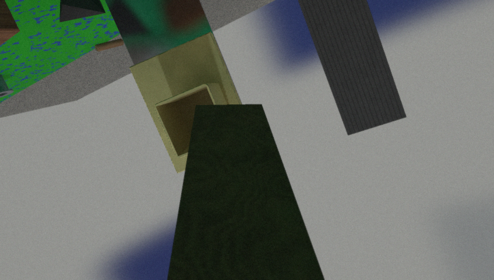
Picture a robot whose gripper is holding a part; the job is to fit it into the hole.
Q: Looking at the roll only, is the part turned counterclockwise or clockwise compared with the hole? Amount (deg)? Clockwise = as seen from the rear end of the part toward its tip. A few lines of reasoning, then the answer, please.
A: Across its tip, its midline runs from [199, 134] to [258, 133]
Matched to the hole, that would run from [202, 144] to [256, 122]
So it's rolled about 23° clockwise
So: clockwise, 23 deg
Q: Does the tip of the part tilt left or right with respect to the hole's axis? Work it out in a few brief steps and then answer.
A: Tip at [229, 133]
50 mm back along its center line: [233, 179]
If it were straight, that would be at [219, 151]
The difference has a component of 13.1 px right
At about 2.32 px/mm, that's 13.1 / 2.32 = 5.6 mm
Its rear end leans asin(5.6 / 50) = 6° that way, so its tip points left
So: left
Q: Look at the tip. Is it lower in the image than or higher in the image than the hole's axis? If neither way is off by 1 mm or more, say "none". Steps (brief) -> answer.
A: Tip at [229, 133], hole at [191, 121]
Gap along the axis ≈ 40.1 mm
Pushed straight in, it lands at [234, 124]
Its miss has a component of 3.1 px down in the image
Scale that way ≈ 1.47 px/mm
Offset = 3.1 / 1.47 = 2.1 mm
So: lower
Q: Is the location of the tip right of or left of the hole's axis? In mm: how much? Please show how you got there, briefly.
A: Tip at [229, 133], hole at [191, 121]
Gap along the axis ≈ 40.1 mm
Pushed straight in, it lands at [234, 124]
Its miss has a component of 42.6 px right
Scale that way ≈ 1.47 px/mm
Offset = 42.6 / 1.47 = 29.0 mm
So: right, 29.0 mm
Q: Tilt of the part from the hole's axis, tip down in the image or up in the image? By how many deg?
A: up, 15 deg
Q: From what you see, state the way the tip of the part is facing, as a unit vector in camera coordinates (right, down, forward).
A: [-0.08, -0.42, 0.91]
